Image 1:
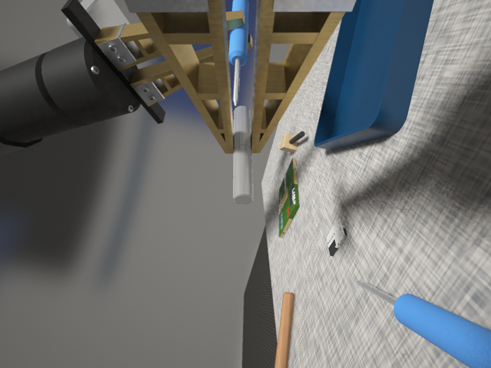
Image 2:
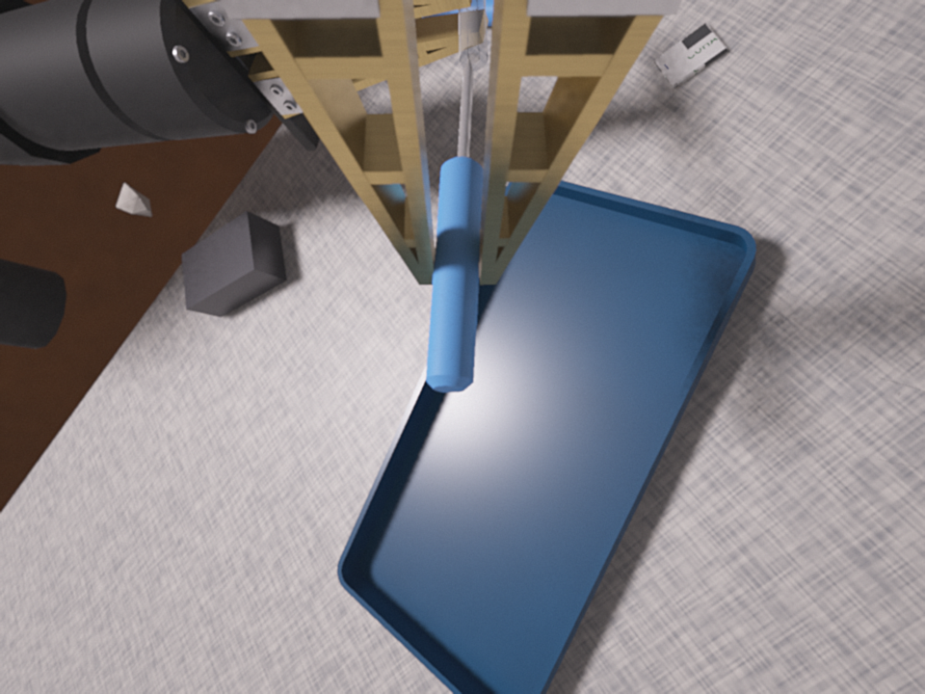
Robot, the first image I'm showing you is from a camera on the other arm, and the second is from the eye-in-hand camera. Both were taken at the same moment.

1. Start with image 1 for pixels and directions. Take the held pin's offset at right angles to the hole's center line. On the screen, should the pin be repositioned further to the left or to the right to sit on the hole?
It should be repositioned further to the right.

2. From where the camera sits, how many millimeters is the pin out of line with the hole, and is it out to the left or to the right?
3.4 mm, to the left

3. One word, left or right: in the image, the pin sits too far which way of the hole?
left

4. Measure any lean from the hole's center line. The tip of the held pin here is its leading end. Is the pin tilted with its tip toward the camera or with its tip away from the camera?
It's tilted 4.9° with its tip away from the camera.

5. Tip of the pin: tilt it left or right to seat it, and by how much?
Right by 2.1°
